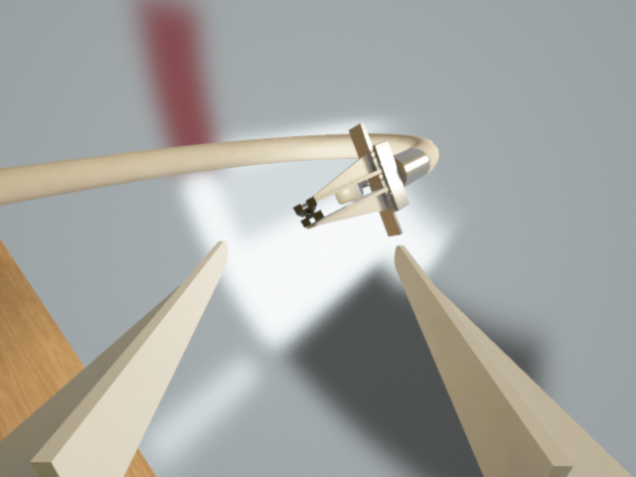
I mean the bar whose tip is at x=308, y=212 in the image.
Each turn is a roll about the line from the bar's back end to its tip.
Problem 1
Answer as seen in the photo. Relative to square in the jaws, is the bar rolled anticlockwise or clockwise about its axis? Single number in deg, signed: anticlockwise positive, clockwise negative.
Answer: 7
